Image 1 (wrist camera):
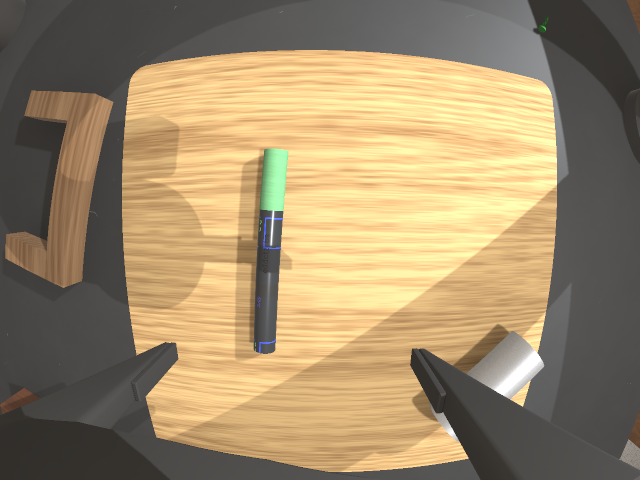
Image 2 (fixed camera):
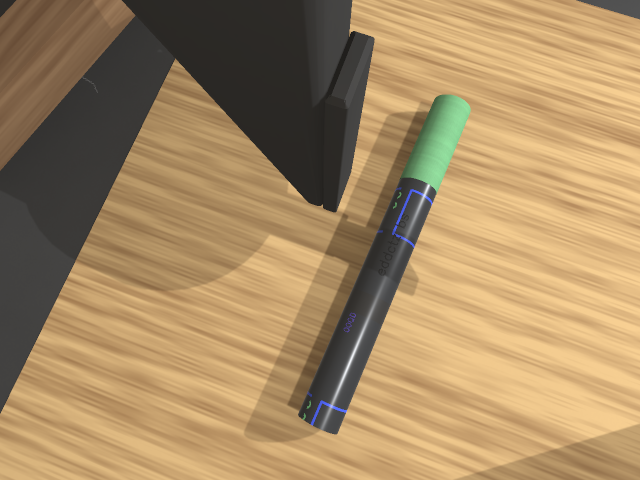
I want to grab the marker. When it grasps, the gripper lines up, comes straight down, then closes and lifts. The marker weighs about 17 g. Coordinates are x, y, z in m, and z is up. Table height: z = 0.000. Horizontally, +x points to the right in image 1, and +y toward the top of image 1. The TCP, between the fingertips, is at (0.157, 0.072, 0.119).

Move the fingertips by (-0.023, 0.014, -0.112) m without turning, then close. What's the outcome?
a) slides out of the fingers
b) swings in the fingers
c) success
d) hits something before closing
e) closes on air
c

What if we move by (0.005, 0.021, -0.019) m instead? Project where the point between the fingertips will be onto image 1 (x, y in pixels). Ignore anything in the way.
(306, 289)

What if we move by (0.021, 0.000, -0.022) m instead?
(346, 334)

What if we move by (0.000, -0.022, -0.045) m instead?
(299, 356)

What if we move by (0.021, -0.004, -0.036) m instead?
(342, 331)
